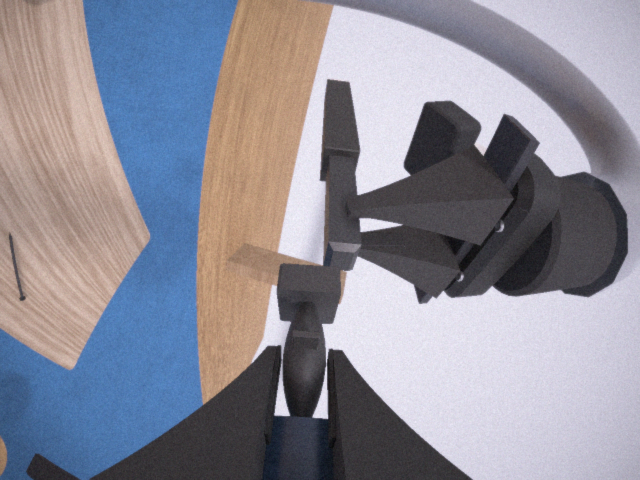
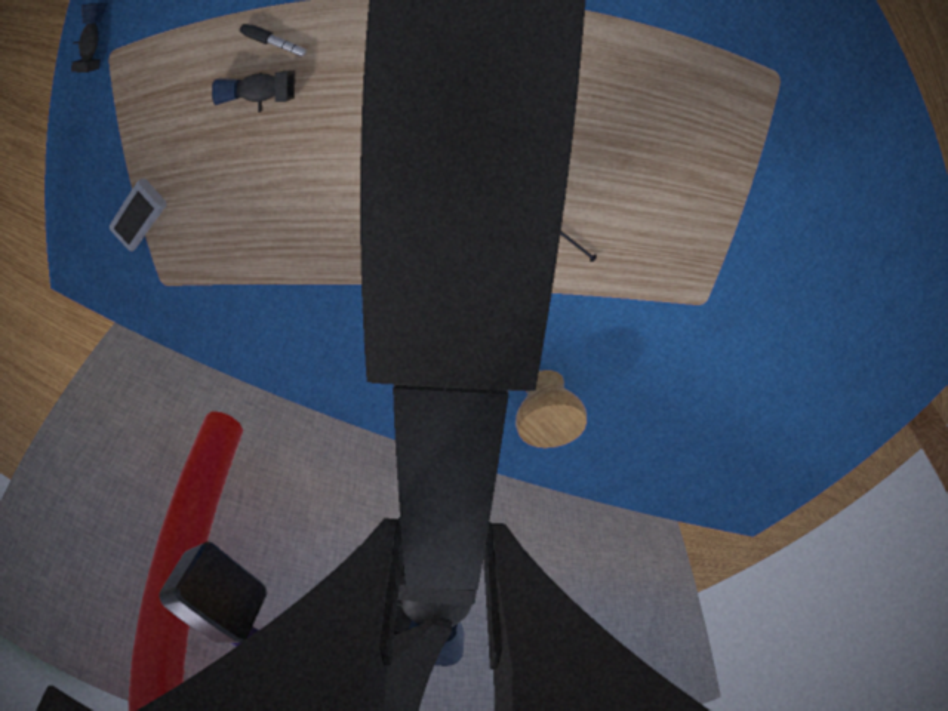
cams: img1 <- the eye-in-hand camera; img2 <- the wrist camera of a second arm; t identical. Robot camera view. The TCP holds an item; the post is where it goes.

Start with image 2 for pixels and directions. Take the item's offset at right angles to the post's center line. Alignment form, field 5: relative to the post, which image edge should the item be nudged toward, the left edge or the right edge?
Right edge

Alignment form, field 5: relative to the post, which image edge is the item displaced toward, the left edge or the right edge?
Left edge

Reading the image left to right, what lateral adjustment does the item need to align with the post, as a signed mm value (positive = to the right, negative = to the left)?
+2 mm

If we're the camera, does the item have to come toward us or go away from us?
toward us
